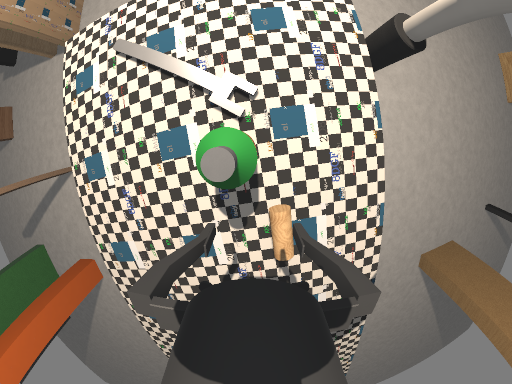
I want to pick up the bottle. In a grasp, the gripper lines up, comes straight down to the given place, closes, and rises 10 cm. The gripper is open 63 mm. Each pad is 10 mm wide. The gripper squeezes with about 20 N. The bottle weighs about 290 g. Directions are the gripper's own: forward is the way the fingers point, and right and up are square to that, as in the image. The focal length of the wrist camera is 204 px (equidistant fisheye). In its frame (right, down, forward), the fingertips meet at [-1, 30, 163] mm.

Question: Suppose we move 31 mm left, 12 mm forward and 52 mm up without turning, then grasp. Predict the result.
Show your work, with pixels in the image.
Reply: Open fingertips: [179, 164] and [254, 163]
Their height above the table: 154 mm
Way in: clear.
The fingers overlap it by 4 mm from their tips.
Width at the pads: 27 mm
Once gripped, the pads press on it head-on.
Weight: about 290 g
Center of mass: [230, 154], 2 mm horizontally from the middle of where it's gripped
The pads can hold that.
Answer: It's held firmly, and lifts cleanly.

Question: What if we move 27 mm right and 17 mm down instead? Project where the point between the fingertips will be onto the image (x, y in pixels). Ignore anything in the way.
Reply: [286, 245]

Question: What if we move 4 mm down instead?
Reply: [254, 233]

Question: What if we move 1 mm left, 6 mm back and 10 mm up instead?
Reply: [253, 221]

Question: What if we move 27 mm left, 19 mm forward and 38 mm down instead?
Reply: [226, 254]

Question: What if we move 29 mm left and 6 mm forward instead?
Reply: [220, 225]

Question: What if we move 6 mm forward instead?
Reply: [254, 225]

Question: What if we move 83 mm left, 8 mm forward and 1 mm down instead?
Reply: [163, 224]

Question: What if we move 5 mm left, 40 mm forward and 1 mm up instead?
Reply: [249, 210]
